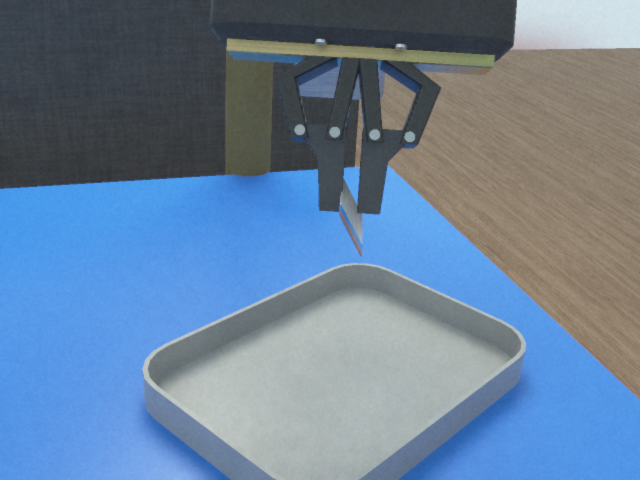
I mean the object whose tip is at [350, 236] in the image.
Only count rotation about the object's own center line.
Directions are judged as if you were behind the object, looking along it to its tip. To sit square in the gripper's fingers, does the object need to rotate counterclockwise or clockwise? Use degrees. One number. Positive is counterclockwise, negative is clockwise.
28
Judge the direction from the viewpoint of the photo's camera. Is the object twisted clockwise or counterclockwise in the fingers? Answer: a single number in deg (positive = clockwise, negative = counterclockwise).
-28
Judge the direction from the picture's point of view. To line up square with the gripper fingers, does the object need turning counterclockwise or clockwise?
Clockwise
